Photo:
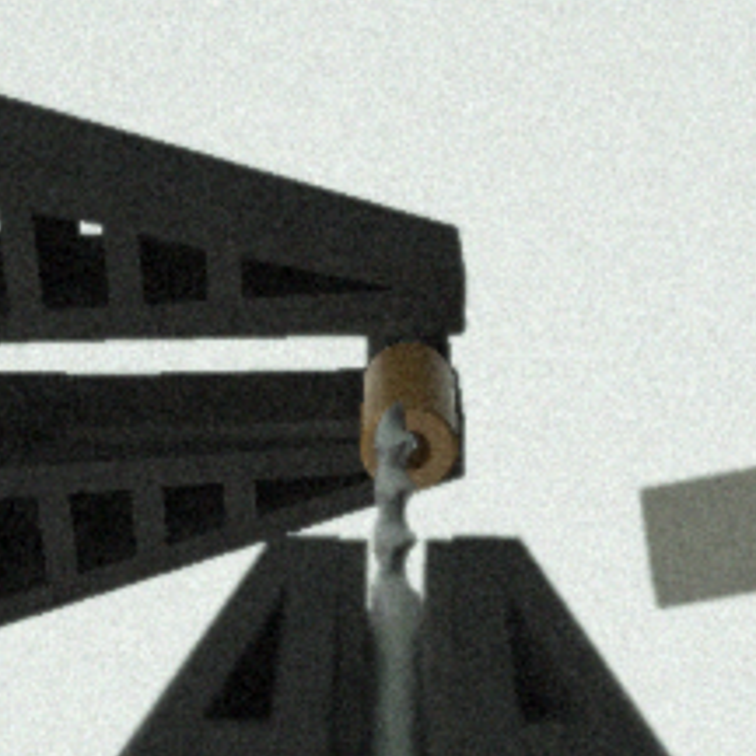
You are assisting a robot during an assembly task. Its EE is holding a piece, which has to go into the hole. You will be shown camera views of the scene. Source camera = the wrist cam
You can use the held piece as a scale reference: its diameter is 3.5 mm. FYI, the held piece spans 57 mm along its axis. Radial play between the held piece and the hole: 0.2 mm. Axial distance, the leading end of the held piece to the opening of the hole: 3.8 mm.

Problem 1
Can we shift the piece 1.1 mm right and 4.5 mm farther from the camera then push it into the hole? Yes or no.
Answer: Yes. It's already straight, so go ahead.
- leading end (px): (396, 419)
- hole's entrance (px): (409, 450)
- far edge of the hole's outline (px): (409, 470)
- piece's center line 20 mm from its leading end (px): (395, 527)
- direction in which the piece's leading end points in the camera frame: [-0.01, -0.52, 0.85]
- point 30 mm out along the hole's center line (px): (412, 622)
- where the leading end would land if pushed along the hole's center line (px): (396, 402)
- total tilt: 0°
